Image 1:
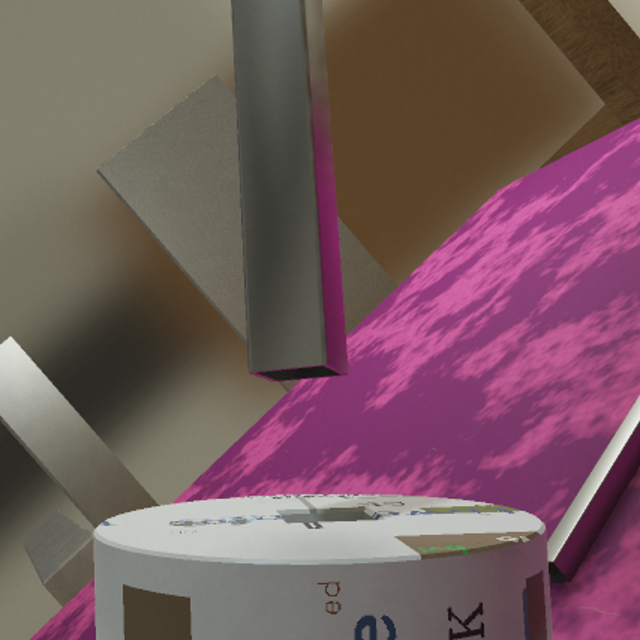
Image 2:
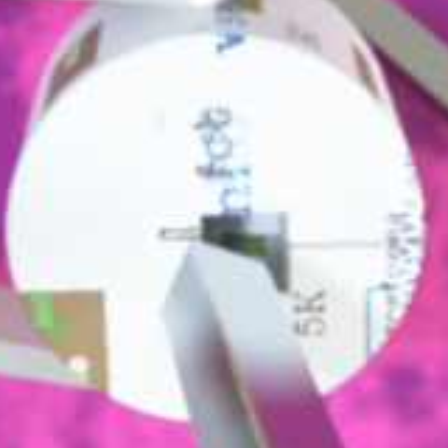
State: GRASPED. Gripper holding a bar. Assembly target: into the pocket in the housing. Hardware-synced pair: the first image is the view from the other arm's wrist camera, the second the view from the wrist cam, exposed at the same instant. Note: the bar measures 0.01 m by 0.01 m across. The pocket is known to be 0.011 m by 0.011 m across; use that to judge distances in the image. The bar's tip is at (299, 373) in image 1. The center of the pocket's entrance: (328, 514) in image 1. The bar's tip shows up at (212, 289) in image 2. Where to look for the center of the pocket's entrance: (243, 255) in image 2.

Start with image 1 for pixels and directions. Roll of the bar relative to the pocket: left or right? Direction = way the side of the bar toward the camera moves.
left
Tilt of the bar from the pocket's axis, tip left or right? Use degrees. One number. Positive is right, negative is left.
1
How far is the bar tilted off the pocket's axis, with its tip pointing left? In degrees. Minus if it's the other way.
-1
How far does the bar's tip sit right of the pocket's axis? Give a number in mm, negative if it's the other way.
-2.8
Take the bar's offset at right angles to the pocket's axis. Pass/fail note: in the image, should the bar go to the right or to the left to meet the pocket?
To the right
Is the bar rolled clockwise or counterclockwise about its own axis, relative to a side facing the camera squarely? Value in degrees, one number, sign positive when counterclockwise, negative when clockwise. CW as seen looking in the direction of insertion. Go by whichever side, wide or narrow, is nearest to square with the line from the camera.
-17
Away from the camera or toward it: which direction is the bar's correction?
Away from the camera.
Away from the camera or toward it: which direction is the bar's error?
Toward the camera.
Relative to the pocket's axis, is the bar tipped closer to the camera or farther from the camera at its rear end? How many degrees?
farther, 8 degrees
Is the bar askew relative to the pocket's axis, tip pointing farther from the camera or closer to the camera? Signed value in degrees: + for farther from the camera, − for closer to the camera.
-8
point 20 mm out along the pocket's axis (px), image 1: (321, 354)
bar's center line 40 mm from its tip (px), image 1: (281, 72)
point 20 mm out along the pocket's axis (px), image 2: (248, 324)
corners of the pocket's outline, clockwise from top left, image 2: (198, 216), (286, 213), (287, 294), (201, 296)
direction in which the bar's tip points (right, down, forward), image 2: [-0.15, -0.34, 0.93]
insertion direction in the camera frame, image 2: [-0.01, -0.34, 0.94]
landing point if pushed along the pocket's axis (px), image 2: (211, 231)
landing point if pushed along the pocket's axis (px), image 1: (305, 520)
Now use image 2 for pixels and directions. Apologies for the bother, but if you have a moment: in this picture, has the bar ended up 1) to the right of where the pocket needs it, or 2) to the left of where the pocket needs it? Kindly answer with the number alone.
2
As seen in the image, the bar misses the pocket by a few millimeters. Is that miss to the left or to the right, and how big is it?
To the left, 4.0 mm
